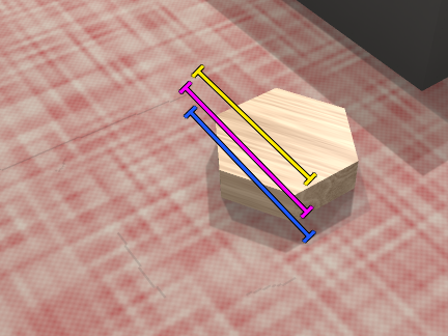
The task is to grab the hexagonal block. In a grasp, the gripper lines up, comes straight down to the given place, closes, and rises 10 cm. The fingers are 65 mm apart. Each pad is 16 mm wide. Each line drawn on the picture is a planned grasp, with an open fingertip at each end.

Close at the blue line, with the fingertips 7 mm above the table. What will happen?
It's held firmly, and lifts cleanly.
